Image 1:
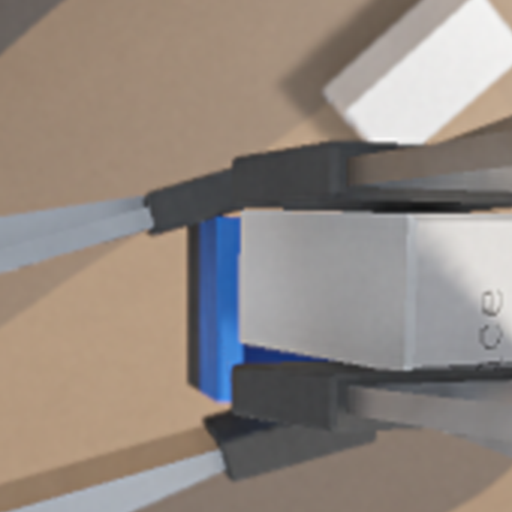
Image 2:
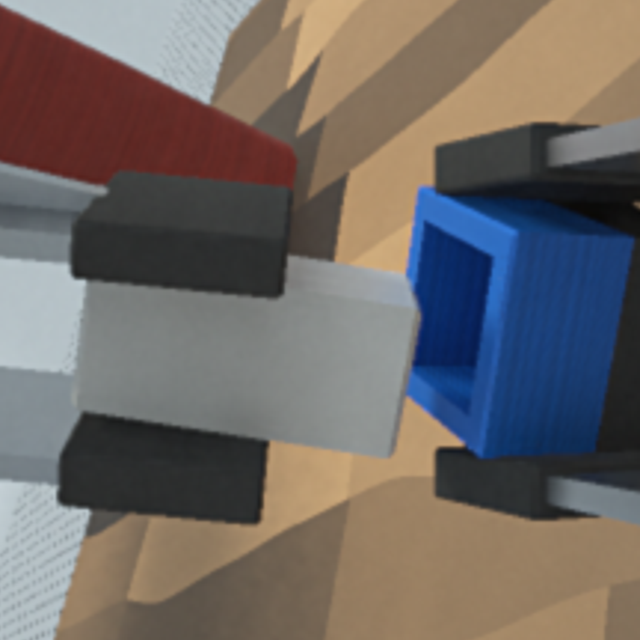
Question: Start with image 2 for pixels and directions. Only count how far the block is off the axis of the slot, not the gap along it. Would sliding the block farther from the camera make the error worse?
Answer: No

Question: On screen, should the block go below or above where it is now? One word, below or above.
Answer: above

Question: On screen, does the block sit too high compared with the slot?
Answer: No

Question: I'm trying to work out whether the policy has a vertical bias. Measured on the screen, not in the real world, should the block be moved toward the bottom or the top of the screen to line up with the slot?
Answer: Top

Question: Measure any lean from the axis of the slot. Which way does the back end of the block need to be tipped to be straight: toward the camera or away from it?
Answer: The back end needs to be tipped toward the camera.

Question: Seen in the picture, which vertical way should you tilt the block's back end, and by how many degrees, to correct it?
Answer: Down, 7.9°

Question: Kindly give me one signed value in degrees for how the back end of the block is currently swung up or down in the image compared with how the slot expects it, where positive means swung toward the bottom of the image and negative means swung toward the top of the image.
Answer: -7.9°

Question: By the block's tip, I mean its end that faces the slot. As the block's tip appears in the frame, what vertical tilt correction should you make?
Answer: Tip tilted up
